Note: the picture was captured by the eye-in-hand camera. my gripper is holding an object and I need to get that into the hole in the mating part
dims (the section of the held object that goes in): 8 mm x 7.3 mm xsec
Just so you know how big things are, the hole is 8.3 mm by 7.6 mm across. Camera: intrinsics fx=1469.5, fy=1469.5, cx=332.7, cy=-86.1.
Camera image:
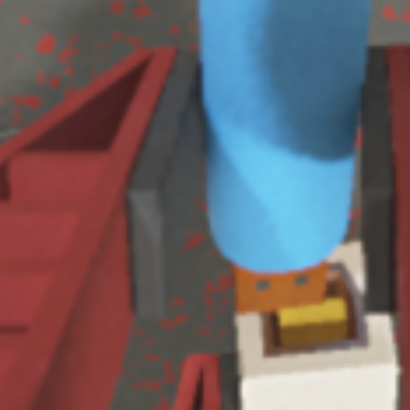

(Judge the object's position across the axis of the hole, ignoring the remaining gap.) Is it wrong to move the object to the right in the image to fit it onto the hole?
No
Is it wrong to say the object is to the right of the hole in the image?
Yes
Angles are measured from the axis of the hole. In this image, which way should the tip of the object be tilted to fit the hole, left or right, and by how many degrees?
Right, 2 degrees
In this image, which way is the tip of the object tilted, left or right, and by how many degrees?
Left, 2 degrees
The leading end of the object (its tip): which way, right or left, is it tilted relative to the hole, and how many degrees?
Left, 2°
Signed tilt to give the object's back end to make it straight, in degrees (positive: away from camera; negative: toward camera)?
+4°
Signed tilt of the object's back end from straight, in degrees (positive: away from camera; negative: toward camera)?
-4°
